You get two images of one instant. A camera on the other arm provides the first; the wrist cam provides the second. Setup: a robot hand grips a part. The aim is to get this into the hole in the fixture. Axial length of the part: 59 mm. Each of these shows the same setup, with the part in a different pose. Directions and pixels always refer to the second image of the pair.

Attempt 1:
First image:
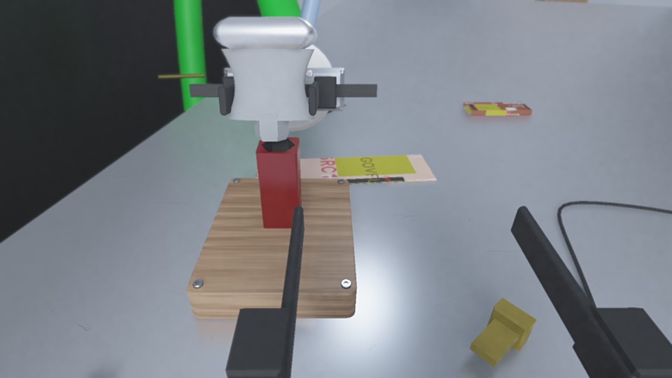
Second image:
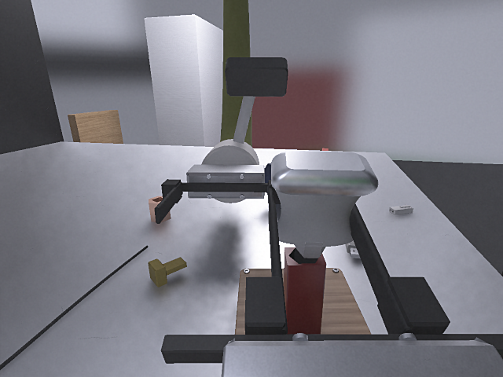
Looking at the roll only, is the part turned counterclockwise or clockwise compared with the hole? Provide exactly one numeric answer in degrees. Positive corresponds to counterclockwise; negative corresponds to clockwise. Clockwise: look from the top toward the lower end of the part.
-3
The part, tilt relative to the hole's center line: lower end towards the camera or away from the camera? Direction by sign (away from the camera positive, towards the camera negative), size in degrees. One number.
15
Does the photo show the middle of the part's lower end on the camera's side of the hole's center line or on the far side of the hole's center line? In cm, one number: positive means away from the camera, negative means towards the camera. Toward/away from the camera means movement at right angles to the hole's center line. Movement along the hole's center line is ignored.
0.09
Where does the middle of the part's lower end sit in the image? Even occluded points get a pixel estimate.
(309, 249)
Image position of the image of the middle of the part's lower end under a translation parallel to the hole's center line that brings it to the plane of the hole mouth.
(309, 255)
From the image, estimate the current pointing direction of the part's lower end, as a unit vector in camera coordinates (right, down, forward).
[0.00, 0.82, 0.57]

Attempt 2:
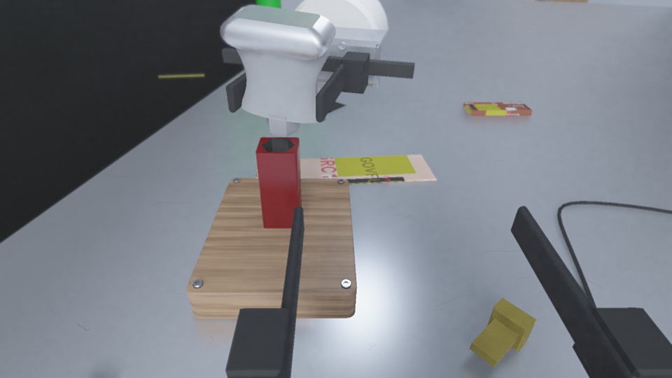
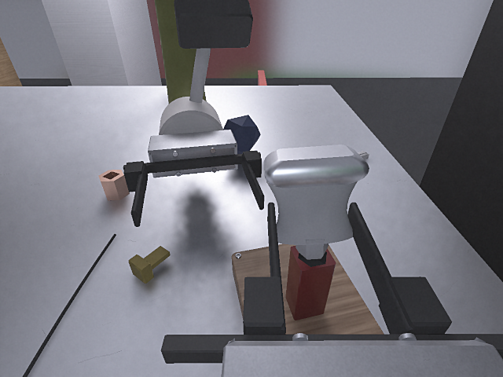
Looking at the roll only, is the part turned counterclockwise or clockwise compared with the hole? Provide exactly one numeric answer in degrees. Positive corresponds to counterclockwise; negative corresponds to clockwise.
-14
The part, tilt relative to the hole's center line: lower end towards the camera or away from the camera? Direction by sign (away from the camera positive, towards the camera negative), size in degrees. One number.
-8
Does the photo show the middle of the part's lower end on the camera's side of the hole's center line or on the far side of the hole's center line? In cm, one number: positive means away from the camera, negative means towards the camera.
-0.46
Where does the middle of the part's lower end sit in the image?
(312, 251)
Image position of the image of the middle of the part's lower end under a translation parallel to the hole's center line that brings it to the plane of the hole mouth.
(310, 260)
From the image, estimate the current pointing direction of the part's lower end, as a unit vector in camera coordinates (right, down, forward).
[0.07, 0.90, 0.43]
